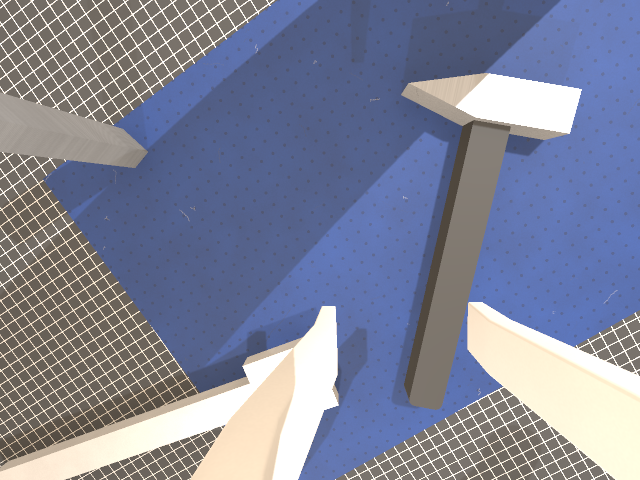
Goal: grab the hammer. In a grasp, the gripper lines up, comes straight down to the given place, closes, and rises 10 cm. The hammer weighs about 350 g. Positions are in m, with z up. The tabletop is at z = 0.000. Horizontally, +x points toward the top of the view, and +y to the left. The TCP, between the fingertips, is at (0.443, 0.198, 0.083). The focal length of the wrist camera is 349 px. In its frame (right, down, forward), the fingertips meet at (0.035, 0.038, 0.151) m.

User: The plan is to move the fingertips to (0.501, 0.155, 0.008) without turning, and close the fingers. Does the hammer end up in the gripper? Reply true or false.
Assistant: true
